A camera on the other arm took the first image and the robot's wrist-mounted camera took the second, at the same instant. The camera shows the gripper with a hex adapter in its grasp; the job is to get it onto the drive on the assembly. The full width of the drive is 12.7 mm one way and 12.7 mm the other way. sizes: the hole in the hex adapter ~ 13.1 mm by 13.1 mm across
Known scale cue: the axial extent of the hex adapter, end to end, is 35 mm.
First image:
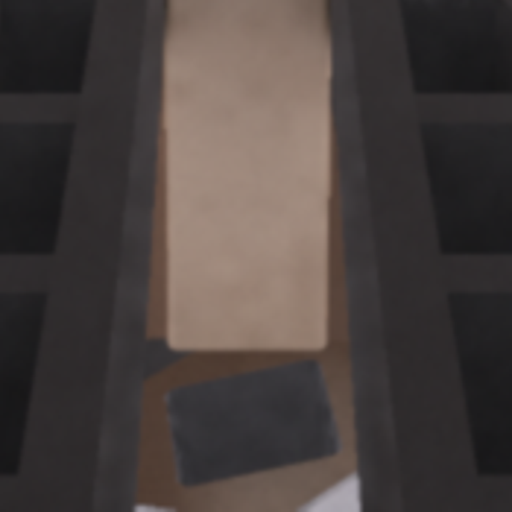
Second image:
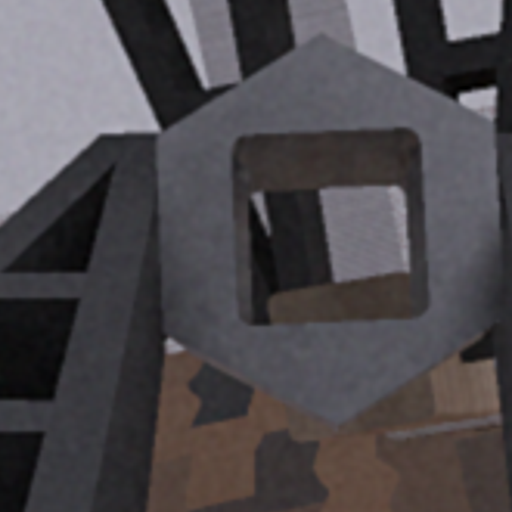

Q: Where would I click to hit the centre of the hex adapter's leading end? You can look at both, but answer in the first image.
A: x=251, y=420
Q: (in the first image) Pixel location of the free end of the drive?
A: x=247, y=304
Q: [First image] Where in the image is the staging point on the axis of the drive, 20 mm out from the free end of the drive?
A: x=247, y=508
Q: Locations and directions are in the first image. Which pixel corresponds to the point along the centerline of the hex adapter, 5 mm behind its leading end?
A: x=261, y=472
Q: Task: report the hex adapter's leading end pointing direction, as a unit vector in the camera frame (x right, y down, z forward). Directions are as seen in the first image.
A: [-0.16, -0.94, -0.30]
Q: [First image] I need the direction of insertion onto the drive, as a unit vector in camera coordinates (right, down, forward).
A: [0.00, -0.95, -0.30]
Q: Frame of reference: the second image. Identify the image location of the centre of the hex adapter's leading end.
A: x=329, y=267
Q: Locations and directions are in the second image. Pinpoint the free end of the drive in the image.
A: x=351, y=356
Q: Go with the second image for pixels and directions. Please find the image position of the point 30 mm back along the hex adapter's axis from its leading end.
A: x=329, y=232
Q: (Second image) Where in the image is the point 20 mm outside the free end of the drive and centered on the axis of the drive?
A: x=313, y=351
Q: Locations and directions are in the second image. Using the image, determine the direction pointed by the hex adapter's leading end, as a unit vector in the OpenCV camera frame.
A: [0.01, 0.18, 0.98]
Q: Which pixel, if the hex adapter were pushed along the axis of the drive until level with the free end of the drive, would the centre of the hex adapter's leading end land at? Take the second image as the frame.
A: x=340, y=271
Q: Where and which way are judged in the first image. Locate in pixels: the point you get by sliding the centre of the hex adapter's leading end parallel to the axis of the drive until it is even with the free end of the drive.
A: x=251, y=356
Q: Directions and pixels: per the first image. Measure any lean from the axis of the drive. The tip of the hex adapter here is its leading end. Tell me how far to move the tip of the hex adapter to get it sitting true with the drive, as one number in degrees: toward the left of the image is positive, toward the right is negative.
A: -9°
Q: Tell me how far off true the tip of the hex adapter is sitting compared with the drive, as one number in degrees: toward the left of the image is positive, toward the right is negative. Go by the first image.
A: 9°
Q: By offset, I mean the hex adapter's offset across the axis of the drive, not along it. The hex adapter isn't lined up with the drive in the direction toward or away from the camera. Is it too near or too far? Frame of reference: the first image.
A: Too near
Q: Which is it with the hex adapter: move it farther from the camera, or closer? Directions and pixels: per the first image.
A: Move it farther from the camera, 7 mm.
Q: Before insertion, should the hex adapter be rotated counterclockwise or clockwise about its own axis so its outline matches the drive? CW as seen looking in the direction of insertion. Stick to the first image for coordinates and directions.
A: counterclockwise
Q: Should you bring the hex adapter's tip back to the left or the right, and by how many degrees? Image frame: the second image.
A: The right, 9°
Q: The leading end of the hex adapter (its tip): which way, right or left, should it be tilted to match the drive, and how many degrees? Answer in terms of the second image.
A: Right, 9°
